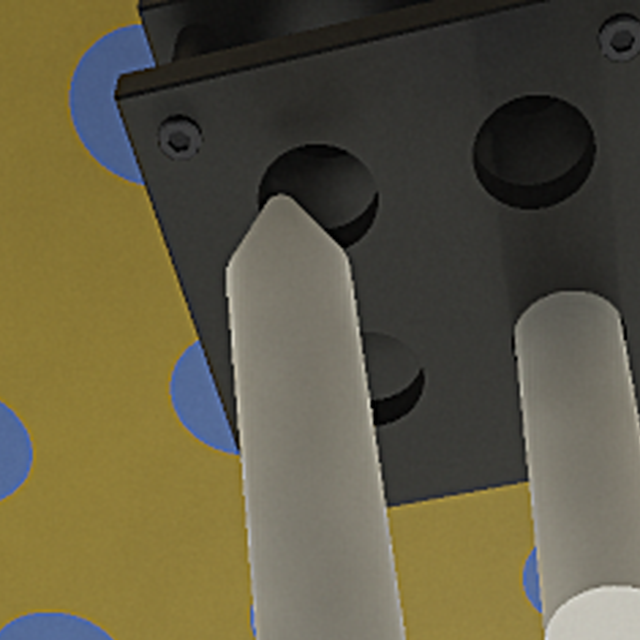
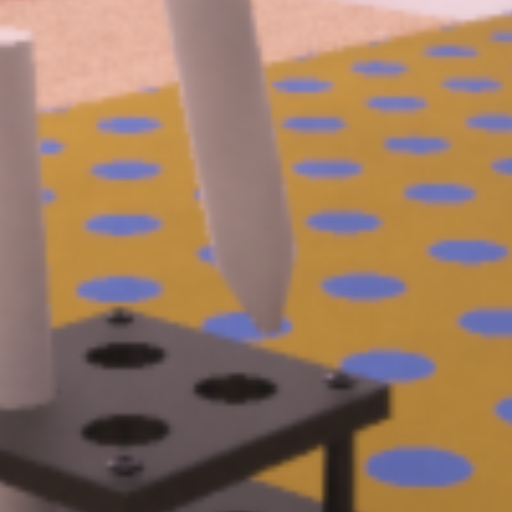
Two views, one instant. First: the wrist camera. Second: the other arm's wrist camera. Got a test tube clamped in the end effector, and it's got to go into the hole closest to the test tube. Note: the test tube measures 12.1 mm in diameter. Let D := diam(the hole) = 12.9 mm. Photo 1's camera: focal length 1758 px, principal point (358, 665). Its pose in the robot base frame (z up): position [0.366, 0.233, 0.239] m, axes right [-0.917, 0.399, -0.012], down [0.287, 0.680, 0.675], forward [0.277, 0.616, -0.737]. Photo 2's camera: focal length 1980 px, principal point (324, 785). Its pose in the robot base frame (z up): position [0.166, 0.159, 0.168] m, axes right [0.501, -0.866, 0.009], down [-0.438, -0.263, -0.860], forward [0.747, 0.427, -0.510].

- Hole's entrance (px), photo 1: (318, 200)
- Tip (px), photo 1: (280, 207)
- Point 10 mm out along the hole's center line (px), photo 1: (315, 247)
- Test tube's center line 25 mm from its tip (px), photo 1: (300, 375)
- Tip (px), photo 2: (270, 331)
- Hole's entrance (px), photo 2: (235, 388)
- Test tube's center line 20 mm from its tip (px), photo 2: (243, 194)
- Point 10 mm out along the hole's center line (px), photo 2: (235, 323)
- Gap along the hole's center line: 9.2 mm
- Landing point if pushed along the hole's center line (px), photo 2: (270, 391)
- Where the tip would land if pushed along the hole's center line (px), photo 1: (284, 165)
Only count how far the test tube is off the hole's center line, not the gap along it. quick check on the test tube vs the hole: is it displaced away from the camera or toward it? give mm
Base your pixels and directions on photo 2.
toward the camera, 1.4 mm
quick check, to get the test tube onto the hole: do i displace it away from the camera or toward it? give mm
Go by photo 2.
away from the camera, 1.4 mm
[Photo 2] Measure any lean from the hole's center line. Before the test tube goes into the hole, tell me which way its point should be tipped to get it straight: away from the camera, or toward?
Away
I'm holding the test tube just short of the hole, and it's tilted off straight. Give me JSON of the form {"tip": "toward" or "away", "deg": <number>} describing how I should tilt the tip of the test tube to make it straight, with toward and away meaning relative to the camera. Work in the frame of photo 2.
{"tip": "away", "deg": 4.1}
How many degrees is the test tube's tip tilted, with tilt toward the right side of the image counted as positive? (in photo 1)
-7.2°
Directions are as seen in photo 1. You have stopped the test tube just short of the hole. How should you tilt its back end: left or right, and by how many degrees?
Left, 7.2°
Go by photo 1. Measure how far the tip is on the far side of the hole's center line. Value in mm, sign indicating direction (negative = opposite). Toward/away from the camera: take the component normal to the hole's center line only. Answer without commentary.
-3.7
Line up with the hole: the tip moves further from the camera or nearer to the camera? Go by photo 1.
Further
